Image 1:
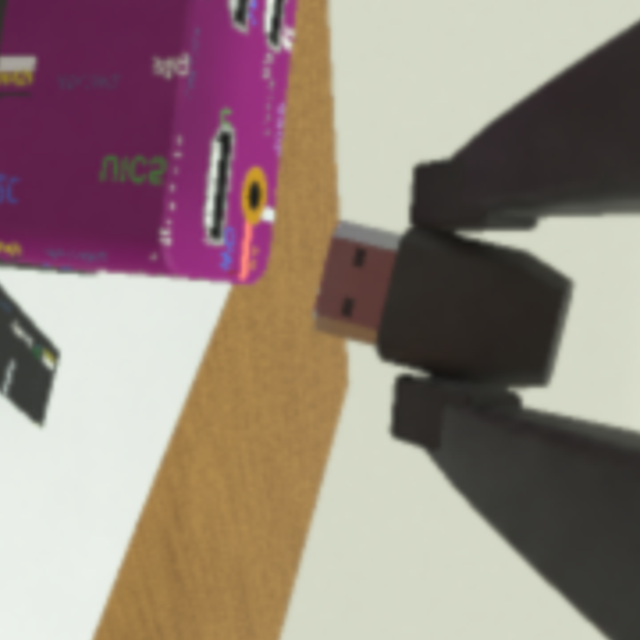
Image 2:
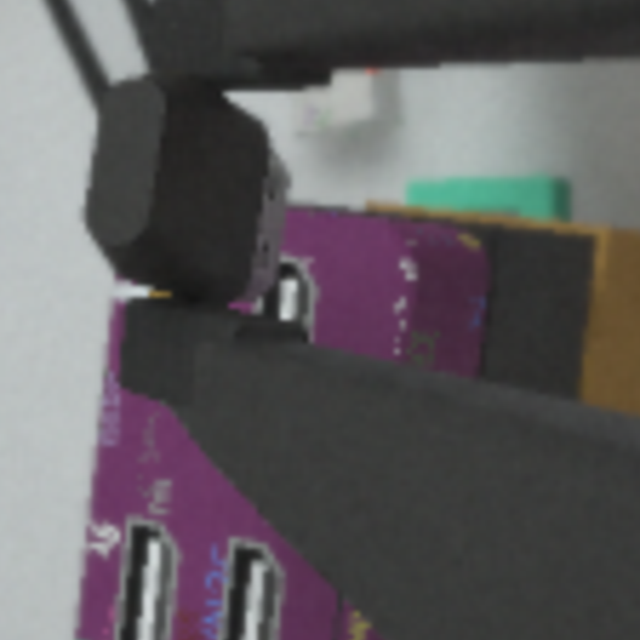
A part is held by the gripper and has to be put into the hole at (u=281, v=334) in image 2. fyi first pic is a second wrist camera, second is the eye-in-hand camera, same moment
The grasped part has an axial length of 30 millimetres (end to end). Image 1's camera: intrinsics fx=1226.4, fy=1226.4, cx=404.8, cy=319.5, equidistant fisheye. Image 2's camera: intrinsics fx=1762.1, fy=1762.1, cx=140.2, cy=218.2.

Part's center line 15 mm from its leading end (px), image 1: (442, 303)
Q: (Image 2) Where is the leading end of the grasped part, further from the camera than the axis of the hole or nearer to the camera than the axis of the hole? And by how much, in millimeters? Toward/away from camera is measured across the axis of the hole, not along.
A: 5.4 mm nearer
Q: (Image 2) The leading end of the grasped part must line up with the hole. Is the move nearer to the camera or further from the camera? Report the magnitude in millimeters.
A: 5.4 mm further
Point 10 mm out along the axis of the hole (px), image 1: (287, 188)
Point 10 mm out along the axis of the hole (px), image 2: (244, 337)
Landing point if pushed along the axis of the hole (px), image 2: (329, 231)
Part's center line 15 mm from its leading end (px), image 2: (198, 196)
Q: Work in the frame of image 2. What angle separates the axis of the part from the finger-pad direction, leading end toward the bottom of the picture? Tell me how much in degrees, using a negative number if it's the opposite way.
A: 9
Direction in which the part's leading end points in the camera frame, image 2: [0.41, 0.17, 0.89]
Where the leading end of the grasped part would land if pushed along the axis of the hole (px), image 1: (196, 264)
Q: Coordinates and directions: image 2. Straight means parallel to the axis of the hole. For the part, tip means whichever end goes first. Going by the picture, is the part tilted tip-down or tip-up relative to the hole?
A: tip-down
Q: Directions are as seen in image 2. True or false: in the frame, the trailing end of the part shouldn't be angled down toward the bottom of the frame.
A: False
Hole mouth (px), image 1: (218, 184)
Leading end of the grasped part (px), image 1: (328, 275)
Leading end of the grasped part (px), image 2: (261, 227)
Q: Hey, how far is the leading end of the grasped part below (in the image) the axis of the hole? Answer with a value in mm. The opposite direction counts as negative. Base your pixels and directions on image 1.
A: 10.6
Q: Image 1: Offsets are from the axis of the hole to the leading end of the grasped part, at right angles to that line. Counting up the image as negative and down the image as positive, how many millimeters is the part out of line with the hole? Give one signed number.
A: +10.6 mm
